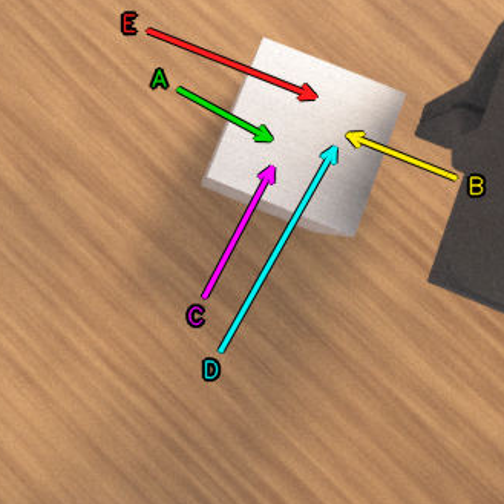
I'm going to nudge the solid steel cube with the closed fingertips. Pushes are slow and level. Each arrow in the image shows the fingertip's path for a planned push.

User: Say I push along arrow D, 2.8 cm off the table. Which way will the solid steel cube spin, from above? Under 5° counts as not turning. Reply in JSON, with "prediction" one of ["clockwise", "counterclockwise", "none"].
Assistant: {"prediction": "counterclockwise"}
